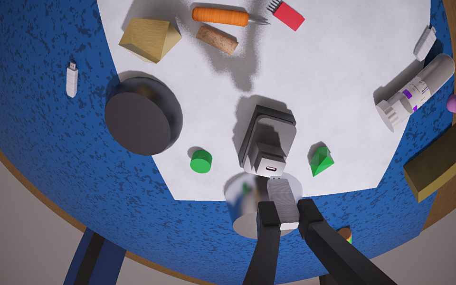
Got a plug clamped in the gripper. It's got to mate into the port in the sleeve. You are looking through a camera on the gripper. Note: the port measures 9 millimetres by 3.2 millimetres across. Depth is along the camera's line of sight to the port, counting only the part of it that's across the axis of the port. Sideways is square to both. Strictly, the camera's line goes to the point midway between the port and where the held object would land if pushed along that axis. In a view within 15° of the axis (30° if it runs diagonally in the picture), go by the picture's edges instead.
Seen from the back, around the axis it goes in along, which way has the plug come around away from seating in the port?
Counterclockwise
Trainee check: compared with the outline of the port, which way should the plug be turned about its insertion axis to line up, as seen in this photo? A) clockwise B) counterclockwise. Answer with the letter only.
A
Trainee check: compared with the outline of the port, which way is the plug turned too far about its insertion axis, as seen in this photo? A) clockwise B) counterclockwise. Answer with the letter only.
B
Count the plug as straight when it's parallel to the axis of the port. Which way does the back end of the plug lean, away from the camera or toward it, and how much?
Away from the camera, 4 degrees.
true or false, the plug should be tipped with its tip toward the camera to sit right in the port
false
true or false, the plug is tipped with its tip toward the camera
true
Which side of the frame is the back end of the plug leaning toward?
Left
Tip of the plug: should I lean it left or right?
Left.
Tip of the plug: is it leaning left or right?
Right.
